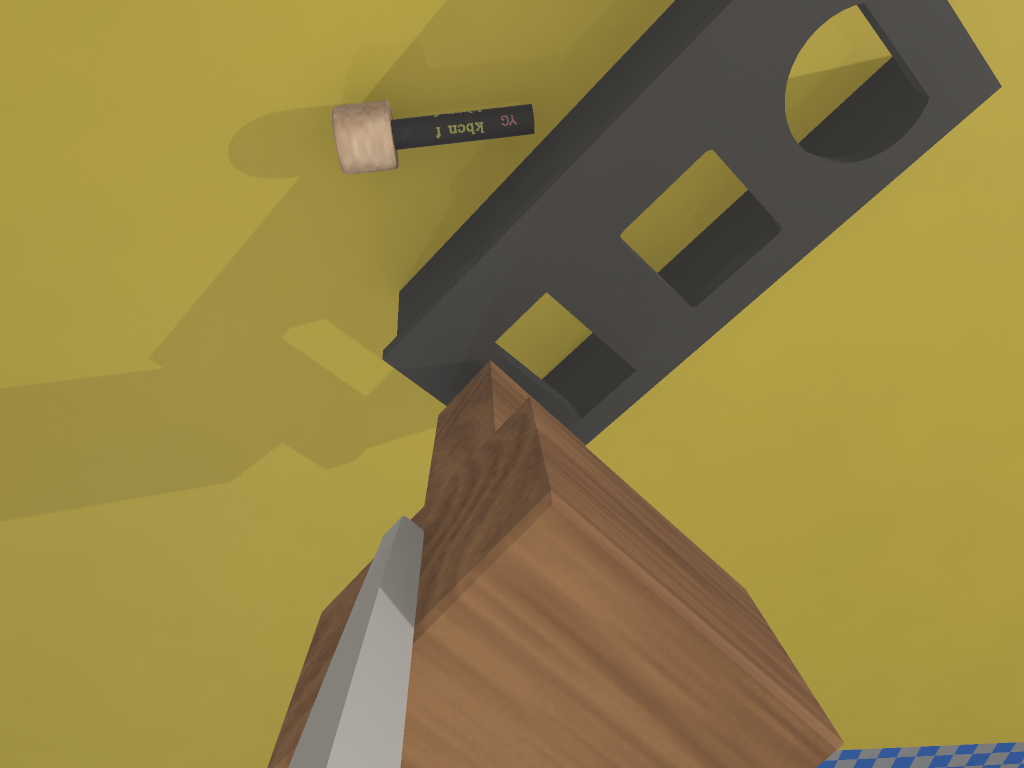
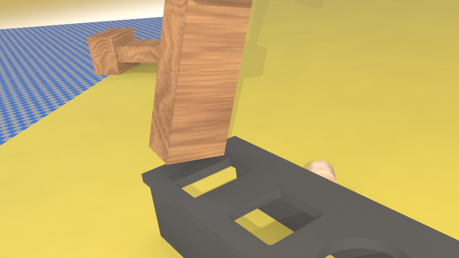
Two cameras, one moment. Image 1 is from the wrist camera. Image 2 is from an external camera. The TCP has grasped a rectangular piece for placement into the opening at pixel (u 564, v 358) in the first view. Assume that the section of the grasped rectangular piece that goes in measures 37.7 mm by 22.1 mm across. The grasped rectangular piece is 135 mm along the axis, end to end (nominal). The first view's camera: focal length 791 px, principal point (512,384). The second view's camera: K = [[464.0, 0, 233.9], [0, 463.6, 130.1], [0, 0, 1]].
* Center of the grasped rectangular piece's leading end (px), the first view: (512,429)
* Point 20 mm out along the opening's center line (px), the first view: (576,395)
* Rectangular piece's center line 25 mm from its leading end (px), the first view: (516,460)
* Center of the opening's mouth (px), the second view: (213,176)
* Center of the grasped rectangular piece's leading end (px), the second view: (186,150)
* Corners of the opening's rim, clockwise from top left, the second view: (173,182), (230,157), (253,170), (194,197)
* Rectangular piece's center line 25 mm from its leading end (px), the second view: (192,111)
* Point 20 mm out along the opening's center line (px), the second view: (208,143)
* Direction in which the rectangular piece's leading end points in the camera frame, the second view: [-0.17, 0.90, 0.40]
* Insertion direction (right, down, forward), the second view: [0.12, 0.91, 0.40]
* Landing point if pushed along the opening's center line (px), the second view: (189,163)
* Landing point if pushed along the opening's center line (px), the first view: (509,414)

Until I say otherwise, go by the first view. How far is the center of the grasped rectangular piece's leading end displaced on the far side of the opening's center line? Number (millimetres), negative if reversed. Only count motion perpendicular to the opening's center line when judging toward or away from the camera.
14.5

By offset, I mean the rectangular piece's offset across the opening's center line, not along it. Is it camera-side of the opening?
No.

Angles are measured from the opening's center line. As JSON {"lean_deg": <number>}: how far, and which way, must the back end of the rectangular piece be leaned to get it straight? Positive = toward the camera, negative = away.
{"lean_deg": -17}
